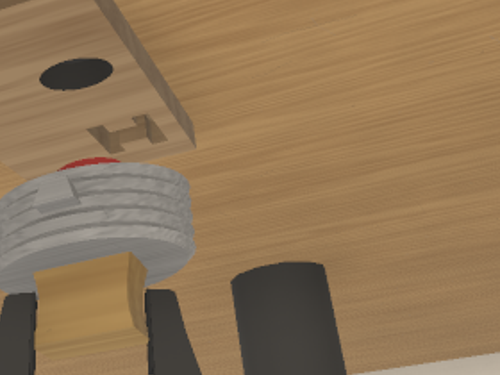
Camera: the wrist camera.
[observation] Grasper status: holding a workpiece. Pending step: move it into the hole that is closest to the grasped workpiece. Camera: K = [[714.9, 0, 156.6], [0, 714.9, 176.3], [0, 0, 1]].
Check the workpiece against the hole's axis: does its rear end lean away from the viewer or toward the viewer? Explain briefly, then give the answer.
Tip at (89, 172)
30 mm back along its center line: (91, 313)
If it were straight, that would be at (100, 319)
The difference has a component of 5.3 px toward the viewer
At about 1.32 px/mm, that's 5.3 / 1.32 = 4.0 mm
Its rear end leans asin(4.0 / 30) = 8° that way, so its tip points away from the viewer
Answer: Toward
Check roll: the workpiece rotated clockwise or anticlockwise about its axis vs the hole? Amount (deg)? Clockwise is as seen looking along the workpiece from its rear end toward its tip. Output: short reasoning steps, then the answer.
Across its tip, its midline runs from (57, 180) to (122, 163)
Matched to the hole, that would run from (56, 180) to (122, 164)
So it's rolled about 0°
Answer: 0°
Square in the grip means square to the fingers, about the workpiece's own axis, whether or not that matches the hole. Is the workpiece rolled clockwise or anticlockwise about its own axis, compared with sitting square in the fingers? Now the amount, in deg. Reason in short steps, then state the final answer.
Across its tip, its midline runs from (57, 180) to (122, 163)
Square in the fingers, that would run from (53, 172) to (125, 171)
So it's rolled about 24° anticlockwise
Answer: 24° anticlockwise
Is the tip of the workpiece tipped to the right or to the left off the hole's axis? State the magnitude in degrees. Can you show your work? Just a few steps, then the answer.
Tip at (89, 172)
30 mm back along its center line: (91, 313)
If it were straight, that would be at (100, 319)
The difference has a component of 8.3 px to the left
At about 5.53 px/mm, that's 8.3 / 5.53 = 1.5 mm
Its rear end leans asin(1.5 / 30) = 3° that way, so its tip points to the right
Answer: 3° right
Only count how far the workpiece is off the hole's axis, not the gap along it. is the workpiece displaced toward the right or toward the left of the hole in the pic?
toward the right
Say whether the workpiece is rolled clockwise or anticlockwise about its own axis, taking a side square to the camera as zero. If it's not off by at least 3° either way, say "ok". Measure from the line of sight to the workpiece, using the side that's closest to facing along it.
Anticlockwise
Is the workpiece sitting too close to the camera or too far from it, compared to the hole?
Too close
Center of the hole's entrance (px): (76, 74)
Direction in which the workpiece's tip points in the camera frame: [-0.06, -0.84, 0.53]
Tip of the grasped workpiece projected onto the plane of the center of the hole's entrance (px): (81, 60)
